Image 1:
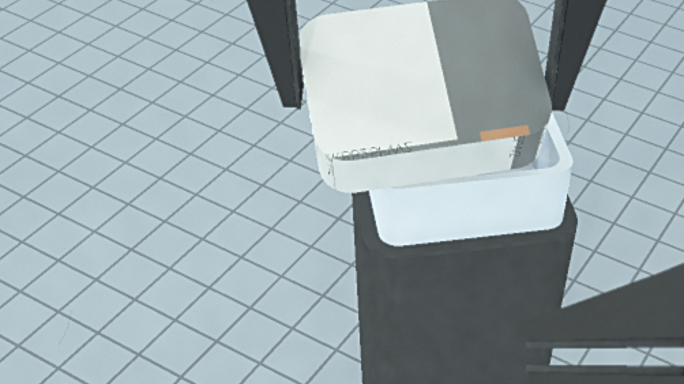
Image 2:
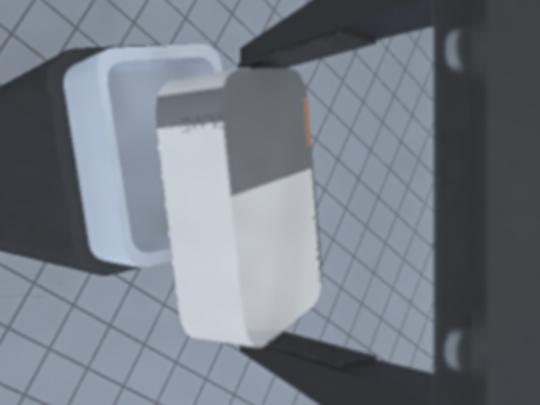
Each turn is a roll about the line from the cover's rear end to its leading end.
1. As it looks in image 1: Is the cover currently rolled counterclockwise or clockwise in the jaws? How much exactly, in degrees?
Counterclockwise, 10 degrees

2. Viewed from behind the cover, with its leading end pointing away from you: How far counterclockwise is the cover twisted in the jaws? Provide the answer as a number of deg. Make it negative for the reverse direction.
10
